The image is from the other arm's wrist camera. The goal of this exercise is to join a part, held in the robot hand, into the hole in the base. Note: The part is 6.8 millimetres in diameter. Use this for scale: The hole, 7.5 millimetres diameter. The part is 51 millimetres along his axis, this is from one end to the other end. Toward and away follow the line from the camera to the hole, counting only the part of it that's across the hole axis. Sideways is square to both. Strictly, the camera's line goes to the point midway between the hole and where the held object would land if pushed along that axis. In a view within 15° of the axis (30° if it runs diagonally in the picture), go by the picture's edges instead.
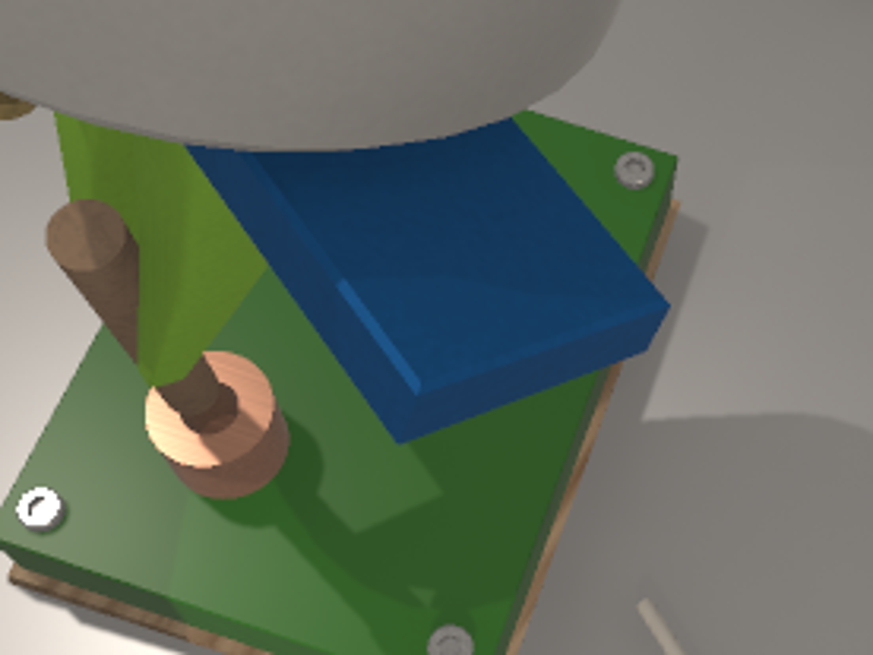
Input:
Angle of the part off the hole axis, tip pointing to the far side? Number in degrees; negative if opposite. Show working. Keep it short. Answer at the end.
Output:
If it were straight, the part would be seen about 27° from end-on
It's seen about 19° from end-on
Its back end leans 27 - 19 = 8° to the near side, so its tip points to the far side
So: 8
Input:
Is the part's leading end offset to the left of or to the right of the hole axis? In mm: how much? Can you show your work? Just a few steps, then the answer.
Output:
Tip at (191, 388), hole at (209, 407)
Gap along the axis ≈ 7.1 mm
Pushed straight in, it lands at (203, 411)
Its miss has a component of 6.9 px left
Scale that way ≈ 8.11 px/mm
Offset = 6.9 / 8.11 = 0.9 mm
So: Left, 0.9 mm
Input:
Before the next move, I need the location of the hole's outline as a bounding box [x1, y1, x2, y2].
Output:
[179, 381, 239, 434]
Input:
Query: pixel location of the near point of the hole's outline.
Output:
(222, 431)
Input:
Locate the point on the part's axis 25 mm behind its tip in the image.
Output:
(147, 325)
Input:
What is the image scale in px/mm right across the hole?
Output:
8.1
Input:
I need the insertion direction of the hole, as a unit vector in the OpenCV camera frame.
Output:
[-0.07, 0.41, 0.91]
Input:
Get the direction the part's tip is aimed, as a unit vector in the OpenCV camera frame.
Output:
[-0.13, 0.27, 0.96]
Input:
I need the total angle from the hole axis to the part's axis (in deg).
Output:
9°
